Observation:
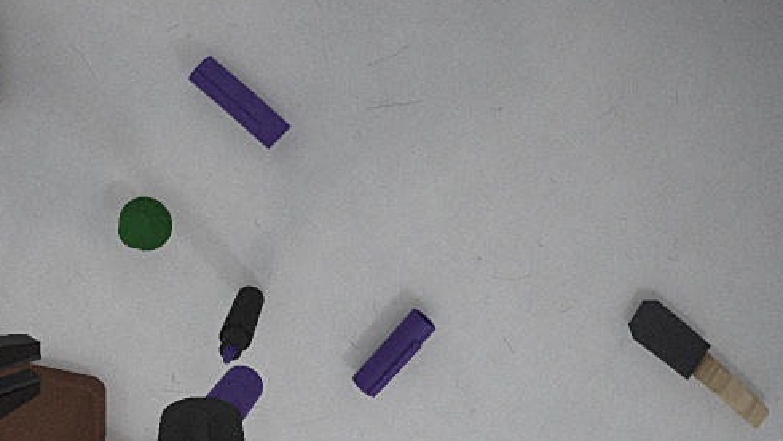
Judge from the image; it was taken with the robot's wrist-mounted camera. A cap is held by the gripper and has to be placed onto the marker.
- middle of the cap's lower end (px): (243, 383)
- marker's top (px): (226, 360)
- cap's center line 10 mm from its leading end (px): (233, 396)
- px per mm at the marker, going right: 2.7
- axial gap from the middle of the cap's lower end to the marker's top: 11 mm
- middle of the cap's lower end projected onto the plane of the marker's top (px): (248, 369)
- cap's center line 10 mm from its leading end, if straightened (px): (239, 397)
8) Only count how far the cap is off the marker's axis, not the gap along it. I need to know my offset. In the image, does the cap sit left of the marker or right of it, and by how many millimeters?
Right of it, 8 mm
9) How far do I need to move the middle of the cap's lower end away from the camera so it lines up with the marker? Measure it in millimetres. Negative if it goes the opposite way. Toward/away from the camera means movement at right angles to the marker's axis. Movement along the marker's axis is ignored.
-1
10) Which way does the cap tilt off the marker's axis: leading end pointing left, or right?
right
